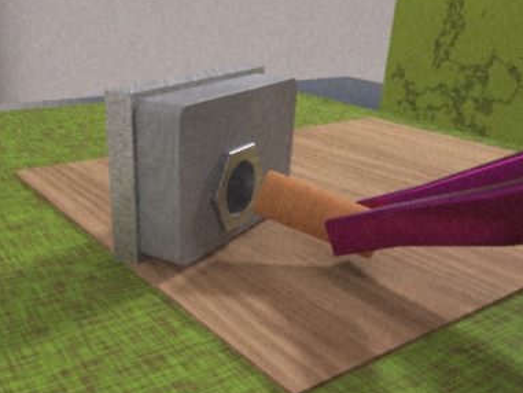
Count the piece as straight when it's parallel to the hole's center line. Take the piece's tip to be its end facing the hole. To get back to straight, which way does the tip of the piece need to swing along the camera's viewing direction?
Away from the camera
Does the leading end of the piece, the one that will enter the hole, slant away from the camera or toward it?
toward
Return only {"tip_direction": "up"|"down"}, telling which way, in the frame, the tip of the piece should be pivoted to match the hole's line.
{"tip_direction": "down"}
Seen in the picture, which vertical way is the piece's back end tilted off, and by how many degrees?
Down, 9.0°
